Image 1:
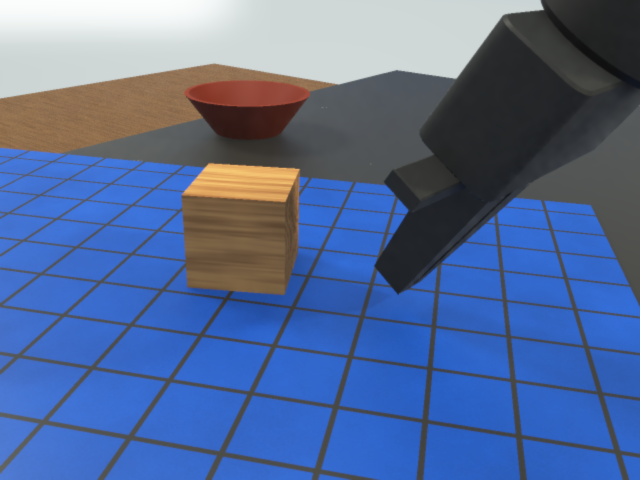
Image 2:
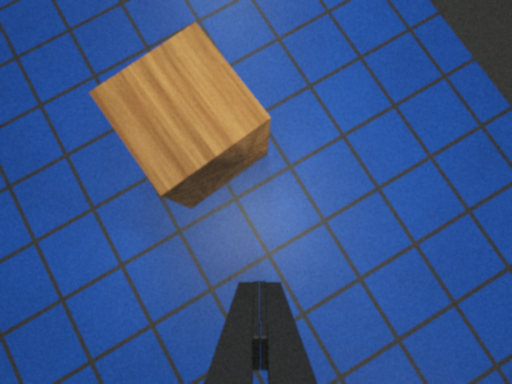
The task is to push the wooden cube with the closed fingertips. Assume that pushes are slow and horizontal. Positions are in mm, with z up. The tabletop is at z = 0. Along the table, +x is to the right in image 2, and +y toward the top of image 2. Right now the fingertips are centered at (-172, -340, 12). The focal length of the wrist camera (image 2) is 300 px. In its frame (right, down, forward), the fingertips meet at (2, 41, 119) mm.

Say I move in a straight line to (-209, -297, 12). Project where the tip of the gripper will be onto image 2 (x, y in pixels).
(172, 188)

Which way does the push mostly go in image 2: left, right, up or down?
up

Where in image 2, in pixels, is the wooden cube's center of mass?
(193, 128)

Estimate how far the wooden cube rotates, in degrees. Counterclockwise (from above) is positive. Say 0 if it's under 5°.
-23

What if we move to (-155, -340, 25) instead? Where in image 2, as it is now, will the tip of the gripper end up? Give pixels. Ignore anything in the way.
(308, 303)

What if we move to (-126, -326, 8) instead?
(371, 259)

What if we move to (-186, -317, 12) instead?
(226, 235)
